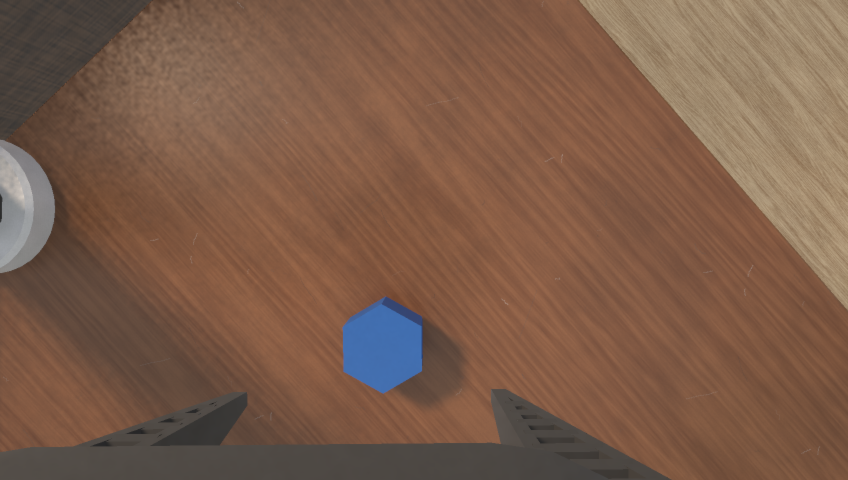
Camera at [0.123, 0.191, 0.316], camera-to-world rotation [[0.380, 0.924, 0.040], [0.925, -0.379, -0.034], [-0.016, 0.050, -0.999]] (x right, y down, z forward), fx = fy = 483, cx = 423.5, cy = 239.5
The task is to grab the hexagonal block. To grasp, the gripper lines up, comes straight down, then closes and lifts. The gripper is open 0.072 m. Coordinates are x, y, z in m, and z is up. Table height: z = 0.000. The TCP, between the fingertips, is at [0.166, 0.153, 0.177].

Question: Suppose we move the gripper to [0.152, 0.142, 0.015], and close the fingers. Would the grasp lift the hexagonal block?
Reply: No
